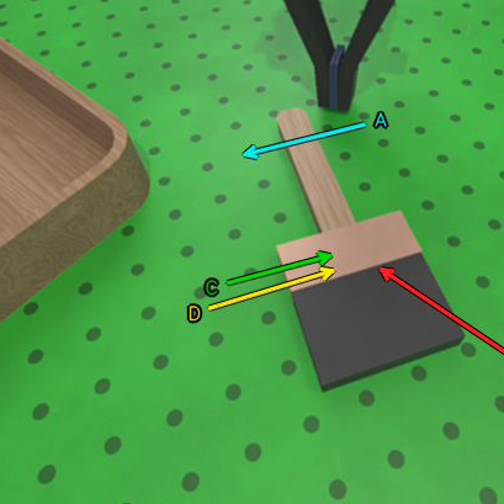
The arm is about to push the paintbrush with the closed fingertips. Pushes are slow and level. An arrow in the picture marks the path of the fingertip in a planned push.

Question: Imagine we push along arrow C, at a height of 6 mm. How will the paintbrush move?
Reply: It slides along with almost no turn.
